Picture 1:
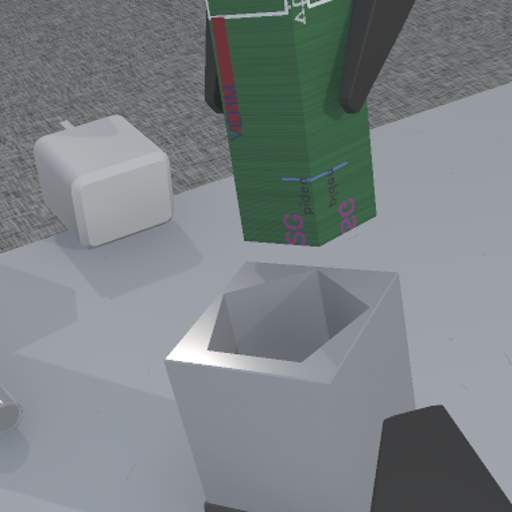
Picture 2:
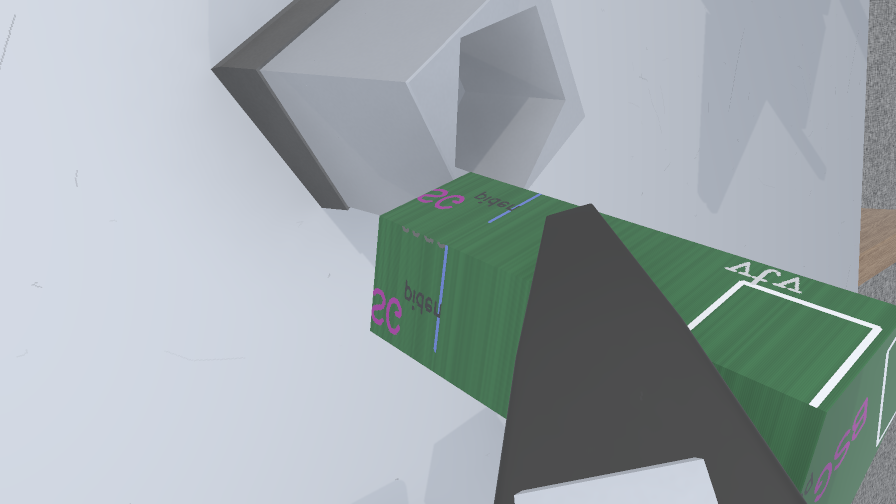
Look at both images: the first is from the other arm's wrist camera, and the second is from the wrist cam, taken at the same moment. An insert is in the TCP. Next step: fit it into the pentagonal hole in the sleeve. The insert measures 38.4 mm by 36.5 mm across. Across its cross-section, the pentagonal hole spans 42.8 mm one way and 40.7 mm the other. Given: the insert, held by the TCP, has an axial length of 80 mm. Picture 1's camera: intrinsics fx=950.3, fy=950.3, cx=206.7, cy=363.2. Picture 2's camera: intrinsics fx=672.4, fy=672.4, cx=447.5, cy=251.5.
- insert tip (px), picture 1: (306, 220)
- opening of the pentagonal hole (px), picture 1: (283, 314)
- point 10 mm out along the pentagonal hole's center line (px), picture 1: (276, 282)
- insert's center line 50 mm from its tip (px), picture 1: (284, 45)
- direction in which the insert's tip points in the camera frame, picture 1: [0.17, 0.86, 0.49]
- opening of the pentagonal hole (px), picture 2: (510, 102)
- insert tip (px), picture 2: (438, 263)
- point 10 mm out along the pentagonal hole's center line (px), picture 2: (547, 105)
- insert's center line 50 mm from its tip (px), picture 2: (644, 361)
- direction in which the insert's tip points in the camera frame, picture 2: [-0.66, -0.30, 0.69]
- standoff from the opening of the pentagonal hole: 4.3 mm
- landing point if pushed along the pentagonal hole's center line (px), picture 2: (423, 258)
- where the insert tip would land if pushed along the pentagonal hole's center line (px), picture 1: (308, 233)

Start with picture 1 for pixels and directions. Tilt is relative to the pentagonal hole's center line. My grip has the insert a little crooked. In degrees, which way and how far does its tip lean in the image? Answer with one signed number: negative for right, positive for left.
3°

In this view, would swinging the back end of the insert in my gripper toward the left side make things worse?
No

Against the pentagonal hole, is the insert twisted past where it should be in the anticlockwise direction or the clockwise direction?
clockwise

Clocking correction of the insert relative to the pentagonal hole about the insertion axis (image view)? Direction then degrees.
CCW 2 deg

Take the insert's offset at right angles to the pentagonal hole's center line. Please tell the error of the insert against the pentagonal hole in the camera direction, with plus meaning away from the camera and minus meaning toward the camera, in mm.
+40.4 mm

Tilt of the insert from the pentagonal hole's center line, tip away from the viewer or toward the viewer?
toward

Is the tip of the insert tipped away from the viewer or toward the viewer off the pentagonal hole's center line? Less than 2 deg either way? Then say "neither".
toward

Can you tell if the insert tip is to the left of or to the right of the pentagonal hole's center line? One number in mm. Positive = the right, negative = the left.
11.2

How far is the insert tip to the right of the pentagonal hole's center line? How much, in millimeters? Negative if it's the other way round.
11.2

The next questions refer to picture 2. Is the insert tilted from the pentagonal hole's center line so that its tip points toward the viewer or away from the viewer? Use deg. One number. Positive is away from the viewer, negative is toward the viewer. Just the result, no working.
4

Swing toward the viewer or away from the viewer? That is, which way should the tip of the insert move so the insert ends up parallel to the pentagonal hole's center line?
toward
